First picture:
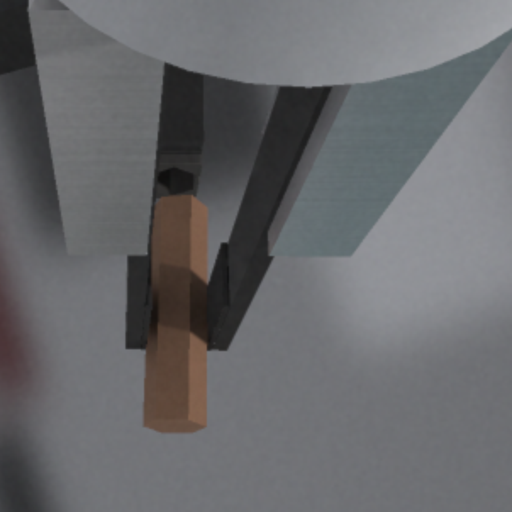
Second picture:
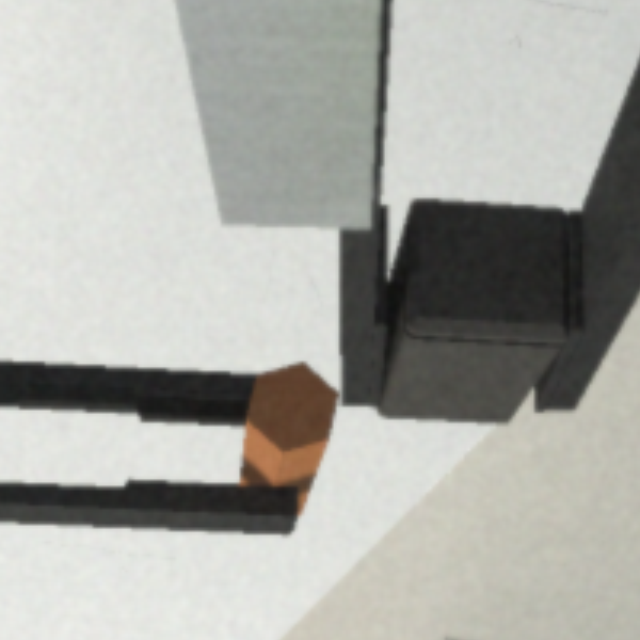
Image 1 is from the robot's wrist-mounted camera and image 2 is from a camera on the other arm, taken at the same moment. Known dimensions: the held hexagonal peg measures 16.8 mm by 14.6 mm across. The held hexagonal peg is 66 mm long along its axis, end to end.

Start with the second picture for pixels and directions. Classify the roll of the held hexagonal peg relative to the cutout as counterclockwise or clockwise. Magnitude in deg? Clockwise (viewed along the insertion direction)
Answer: clockwise, 20°

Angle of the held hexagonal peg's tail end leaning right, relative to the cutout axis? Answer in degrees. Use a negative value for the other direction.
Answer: -2

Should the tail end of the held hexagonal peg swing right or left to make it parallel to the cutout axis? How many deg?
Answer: right, 2°

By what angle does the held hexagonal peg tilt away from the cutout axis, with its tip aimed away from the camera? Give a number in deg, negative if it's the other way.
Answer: -1
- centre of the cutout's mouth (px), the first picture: x=172, y=182
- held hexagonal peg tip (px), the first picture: x=178, y=209
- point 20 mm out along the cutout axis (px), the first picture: x=172, y=235
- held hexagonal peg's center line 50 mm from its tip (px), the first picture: x=175, y=369
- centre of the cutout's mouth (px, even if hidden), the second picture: x=444, y=365
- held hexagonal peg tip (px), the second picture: x=293, y=406
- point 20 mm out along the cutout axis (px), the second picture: x=425, y=405
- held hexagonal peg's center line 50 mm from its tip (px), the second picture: x=277, y=474
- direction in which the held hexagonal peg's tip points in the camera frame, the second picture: [0.11, -0.26, -0.96]
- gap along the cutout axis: 23.8 mm
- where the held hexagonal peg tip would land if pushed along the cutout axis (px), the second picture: x=300, y=357
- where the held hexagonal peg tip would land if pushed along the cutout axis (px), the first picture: x=178, y=141
